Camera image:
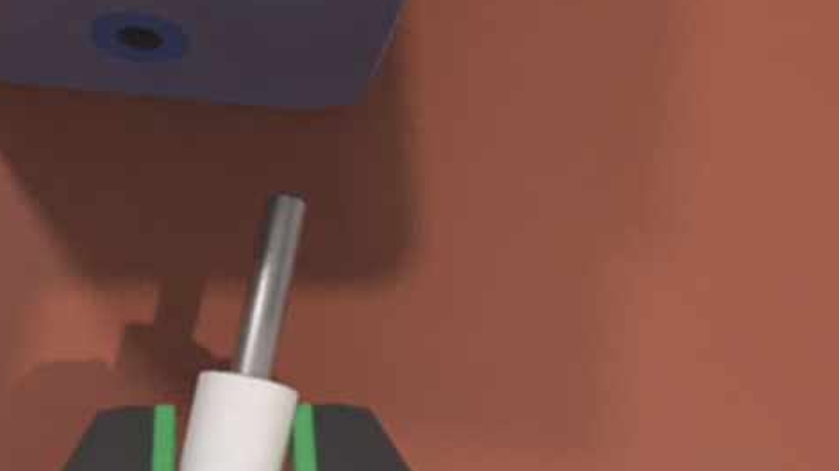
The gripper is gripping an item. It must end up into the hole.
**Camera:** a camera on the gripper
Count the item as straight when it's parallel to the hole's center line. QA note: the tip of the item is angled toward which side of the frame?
Right

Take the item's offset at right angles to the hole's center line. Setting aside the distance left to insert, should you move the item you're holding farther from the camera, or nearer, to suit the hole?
Farther

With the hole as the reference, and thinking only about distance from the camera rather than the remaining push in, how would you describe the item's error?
Closer to the camera than the target

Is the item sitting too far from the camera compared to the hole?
No

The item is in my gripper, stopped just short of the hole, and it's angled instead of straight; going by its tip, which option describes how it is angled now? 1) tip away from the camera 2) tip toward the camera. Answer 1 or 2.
1

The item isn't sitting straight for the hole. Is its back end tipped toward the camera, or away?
Toward

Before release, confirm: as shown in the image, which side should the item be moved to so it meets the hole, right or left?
Left
